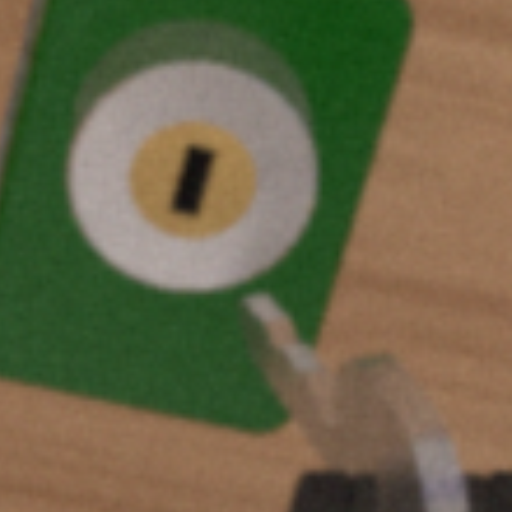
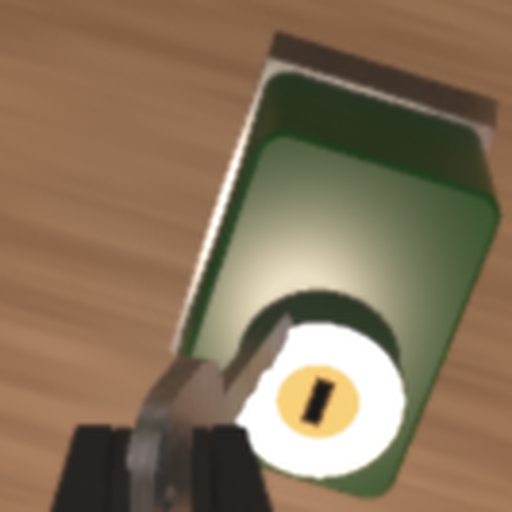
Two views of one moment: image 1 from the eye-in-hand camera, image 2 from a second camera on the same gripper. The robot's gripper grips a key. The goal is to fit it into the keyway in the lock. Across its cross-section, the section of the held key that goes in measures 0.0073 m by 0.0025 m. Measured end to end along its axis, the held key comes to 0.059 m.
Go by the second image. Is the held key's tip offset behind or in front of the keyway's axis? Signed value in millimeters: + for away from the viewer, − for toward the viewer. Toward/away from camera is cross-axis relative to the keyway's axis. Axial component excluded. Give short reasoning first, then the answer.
The second image: tip at (283,326), keyway at (317,401)
The first image: tip at (250,306), keyway at (192,180)
Let g be the gap along the axis, d the offset away from the second image's camera, and s the offset to the right in the second image
s ≈ -5.5 mm
In the second image it looks -11.0 mm out along the axis: 0.44 g + 0.9 d + 0.02 s = -11.0
In the first image it looks 13.3 mm out along the axis: 0.39 g - 0.92 d + 0.03 s = 13.3
Solving: g = 2.8 mm, d = -13.5 mm
Final answer: -13.5
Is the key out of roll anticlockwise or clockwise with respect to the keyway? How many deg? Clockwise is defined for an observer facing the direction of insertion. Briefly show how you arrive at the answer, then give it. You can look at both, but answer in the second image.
Across its tip, its midline runs from (275,325) to (291,328)
Matched to the keyway, that would run from (275,323) to (291,330)
So it's rolled about 17° anticlockwise
Final answer: 17° anticlockwise
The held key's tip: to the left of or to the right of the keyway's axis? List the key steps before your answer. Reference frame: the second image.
Tip at (283,326), keyway at (317,401)
Gap along the axis ≈ 2.8 mm
Pushed straight in, it lands at (283,319)
Its miss has a component of 36.8 px to the left
Scale that way ≈ 6.72 px/mm
Offset = 36.8 / 6.72 = 5.5 mm
Final answer: Left
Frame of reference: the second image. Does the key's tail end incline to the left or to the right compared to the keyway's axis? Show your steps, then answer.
Tip at (283,326)
50 mm back along its center line: (164,485)
If it were straight, that would be at (273,494)
The difference has a component of 110.0 px to the left
At about 8.31 px/mm, that's 110.0 / 8.31 = 13.2 mm
Its tail end leans asin(13.2 / 50) = 15° that way, so its tip points to the right
Final answer: Left
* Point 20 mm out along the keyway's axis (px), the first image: (193,261)
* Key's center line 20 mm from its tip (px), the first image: (308,388)
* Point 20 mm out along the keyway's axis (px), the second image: (317,465)
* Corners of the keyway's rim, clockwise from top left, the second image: (316,376), (336,382), (319,427), (299,421)
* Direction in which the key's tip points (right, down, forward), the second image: [0.35, -0.35, 0.87]
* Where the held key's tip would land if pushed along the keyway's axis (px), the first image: (249,295)
